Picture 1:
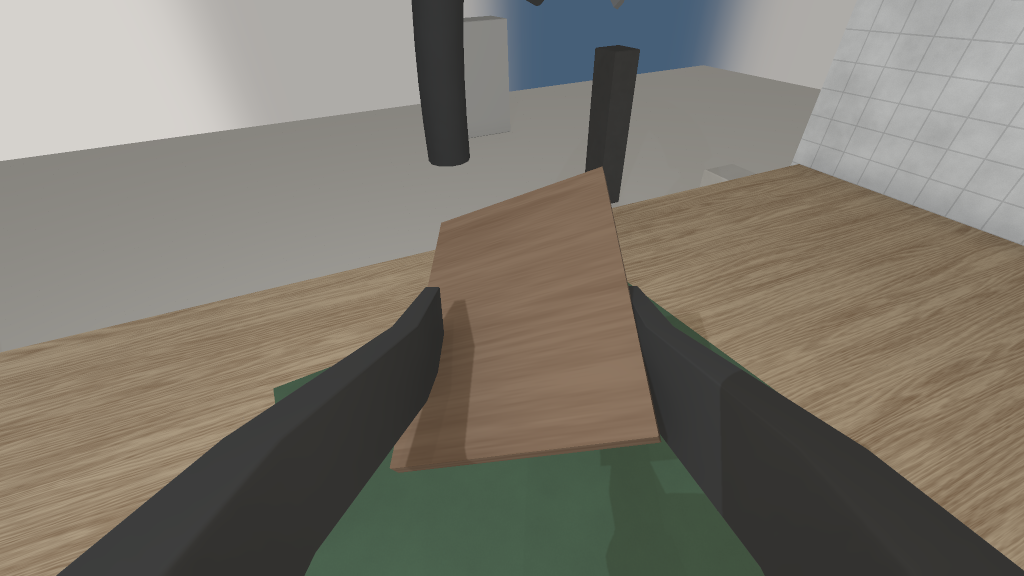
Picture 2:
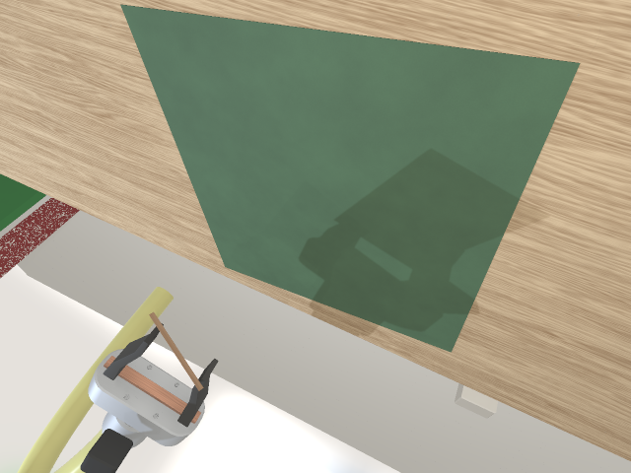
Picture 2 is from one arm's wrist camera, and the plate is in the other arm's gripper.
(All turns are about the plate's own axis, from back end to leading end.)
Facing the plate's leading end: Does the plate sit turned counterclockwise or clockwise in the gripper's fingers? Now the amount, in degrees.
Clockwise, 21°
